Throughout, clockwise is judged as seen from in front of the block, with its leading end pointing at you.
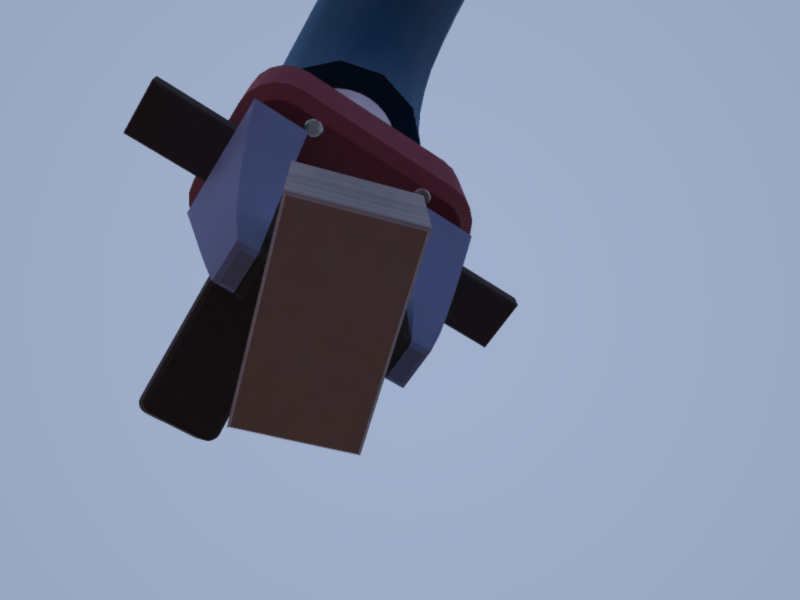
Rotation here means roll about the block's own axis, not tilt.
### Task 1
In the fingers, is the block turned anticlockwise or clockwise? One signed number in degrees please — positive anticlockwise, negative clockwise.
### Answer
+18

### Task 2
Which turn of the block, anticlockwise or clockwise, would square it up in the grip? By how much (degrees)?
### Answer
Clockwise, 18°
